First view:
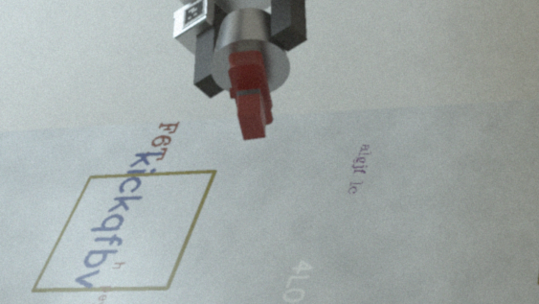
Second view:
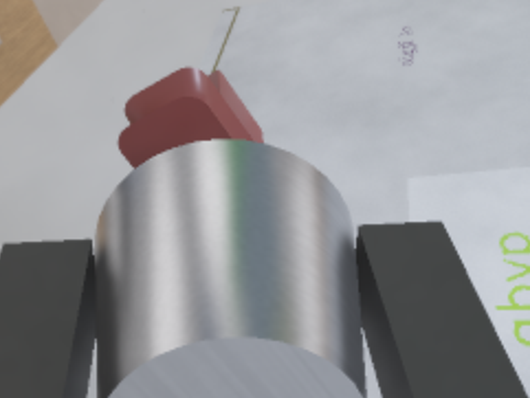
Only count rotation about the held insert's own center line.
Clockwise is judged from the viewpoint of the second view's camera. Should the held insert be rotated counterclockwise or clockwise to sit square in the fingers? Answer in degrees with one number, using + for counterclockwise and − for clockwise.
-30.3
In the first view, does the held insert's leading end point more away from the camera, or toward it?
toward
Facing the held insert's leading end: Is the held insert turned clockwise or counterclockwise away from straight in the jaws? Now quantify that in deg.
clockwise, 30.3°
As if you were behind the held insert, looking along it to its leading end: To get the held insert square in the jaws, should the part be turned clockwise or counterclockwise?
clockwise
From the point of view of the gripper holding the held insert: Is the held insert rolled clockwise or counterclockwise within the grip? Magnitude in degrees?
counterclockwise, 30.3°
